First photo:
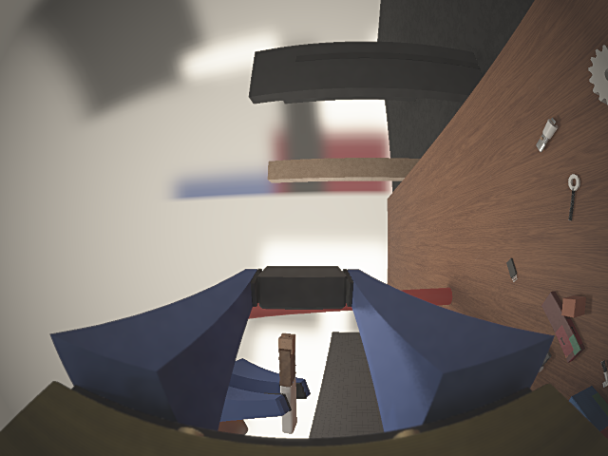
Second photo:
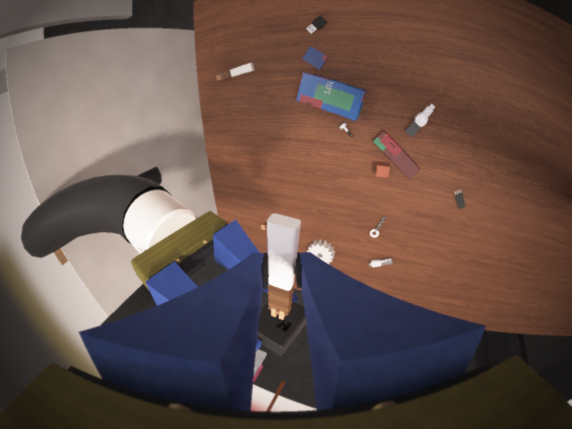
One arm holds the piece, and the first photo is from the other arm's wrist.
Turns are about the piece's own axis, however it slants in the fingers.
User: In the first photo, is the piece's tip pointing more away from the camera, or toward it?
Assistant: Toward
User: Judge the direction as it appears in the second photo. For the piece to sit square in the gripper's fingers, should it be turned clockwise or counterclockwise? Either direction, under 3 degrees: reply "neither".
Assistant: Counterclockwise
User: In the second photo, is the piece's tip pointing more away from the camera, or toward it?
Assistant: Away
